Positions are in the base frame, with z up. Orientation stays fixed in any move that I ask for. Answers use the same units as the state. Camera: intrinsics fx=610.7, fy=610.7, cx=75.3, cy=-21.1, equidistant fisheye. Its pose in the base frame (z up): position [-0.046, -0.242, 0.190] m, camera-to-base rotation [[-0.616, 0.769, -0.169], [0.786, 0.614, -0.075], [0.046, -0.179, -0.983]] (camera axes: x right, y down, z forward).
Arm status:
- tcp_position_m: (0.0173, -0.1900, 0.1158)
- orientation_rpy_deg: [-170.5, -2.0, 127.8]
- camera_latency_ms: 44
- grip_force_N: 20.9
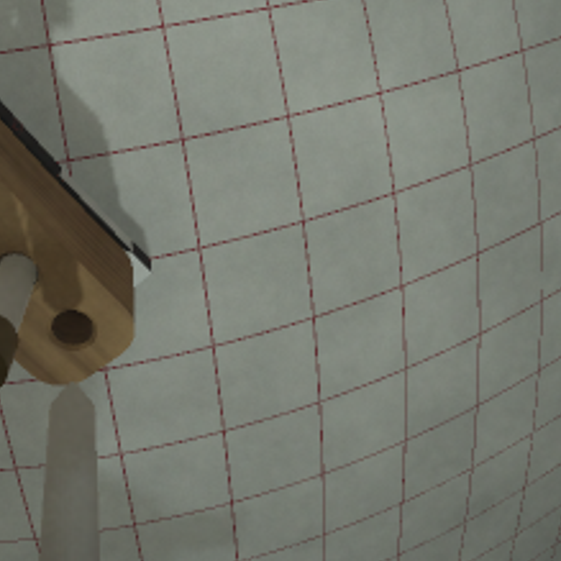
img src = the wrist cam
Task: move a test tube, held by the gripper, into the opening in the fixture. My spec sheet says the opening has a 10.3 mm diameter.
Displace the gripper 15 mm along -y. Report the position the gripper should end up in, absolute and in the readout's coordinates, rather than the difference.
(0.0173, -0.2050, 0.1158)
